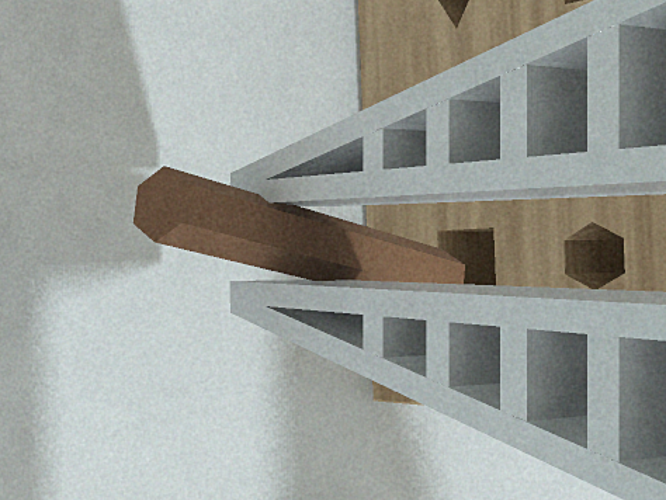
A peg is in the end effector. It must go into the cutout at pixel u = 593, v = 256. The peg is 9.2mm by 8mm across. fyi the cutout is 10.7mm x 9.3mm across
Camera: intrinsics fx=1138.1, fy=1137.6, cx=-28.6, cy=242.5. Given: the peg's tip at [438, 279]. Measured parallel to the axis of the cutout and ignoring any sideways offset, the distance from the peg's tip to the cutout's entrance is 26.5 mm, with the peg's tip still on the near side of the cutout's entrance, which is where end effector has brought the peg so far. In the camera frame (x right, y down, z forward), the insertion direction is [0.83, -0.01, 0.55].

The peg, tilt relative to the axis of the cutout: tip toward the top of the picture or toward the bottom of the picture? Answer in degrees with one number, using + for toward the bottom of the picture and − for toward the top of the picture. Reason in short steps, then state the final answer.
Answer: Tip at [438, 279]
50 mm back along its center line: [214, 218]
If it were straight, that would be at [194, 288]
The difference has a component of 69.0 px toward the top of the picture
At about 8.07 px/mm, that's 69.0 / 8.07 = 8.6 mm
Its tail end leans asin(8.6 / 50) = 10° that way, so its tip points toward the bottom of the picture
Answer: 10
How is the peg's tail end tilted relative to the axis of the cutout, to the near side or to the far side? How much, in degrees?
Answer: near side, 3°
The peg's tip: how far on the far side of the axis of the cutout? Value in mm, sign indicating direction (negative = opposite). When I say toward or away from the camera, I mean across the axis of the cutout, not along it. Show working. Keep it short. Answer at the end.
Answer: Tip at [438, 279], cutout at [593, 256]
Gap along the axis ≈ 26.5 mm
Pushed straight in, it lands at [538, 275]
Its miss has a component of 56.3 px to the far side
Scale that way ≈ 6.22 px/mm
Offset = 56.3 / 6.22 = 9.1 mm
Answer: 9.1
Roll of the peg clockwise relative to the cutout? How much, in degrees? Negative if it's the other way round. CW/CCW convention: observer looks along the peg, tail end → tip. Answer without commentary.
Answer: 2
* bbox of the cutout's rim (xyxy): [563, 223, 624, 288]
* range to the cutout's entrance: 20.1 cm
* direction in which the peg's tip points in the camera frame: [0.79, 0.17, 0.59]
